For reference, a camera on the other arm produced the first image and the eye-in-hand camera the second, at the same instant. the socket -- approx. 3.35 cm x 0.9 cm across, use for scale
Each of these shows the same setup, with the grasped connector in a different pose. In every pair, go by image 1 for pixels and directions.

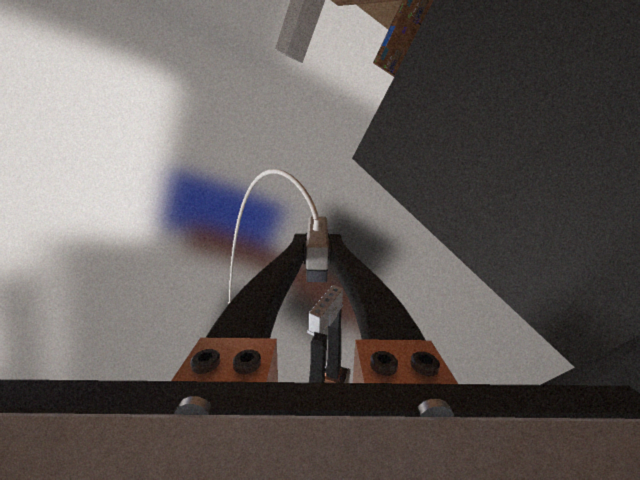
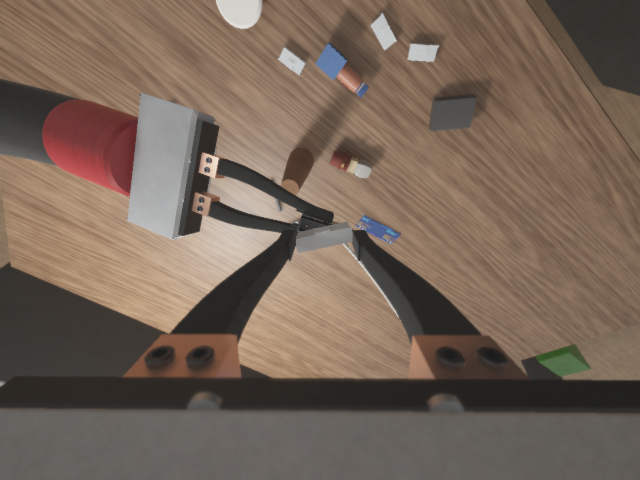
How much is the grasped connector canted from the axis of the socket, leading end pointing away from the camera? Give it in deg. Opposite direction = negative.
0
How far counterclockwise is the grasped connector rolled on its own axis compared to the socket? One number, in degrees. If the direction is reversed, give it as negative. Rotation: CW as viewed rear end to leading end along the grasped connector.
30
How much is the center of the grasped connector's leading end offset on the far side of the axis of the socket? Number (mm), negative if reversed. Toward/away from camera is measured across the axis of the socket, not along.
0
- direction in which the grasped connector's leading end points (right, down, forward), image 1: [0.02, -0.87, -0.49]

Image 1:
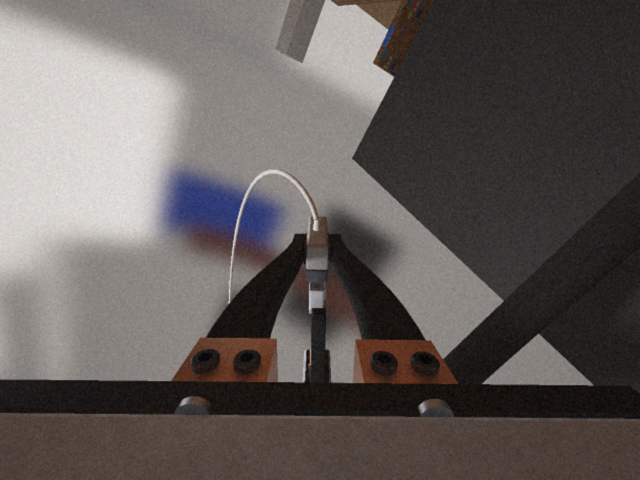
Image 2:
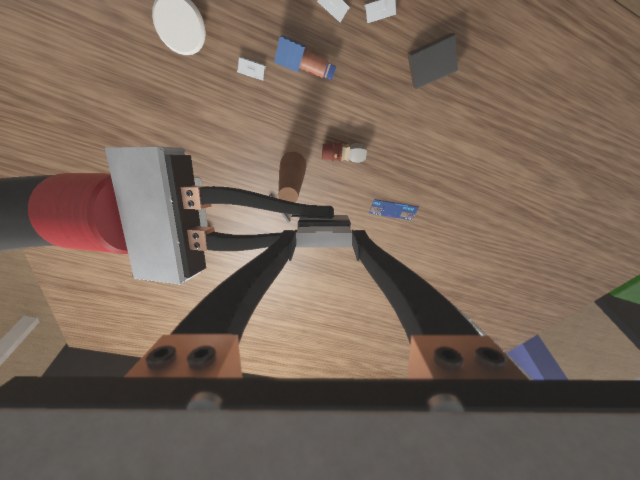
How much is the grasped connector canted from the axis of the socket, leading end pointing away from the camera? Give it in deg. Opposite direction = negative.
0
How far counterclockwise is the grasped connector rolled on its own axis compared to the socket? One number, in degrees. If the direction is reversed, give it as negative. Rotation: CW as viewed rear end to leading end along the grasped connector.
0
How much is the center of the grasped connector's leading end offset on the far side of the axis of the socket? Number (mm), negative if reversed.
0
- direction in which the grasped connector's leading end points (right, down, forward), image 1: [0.02, -0.87, -0.49]
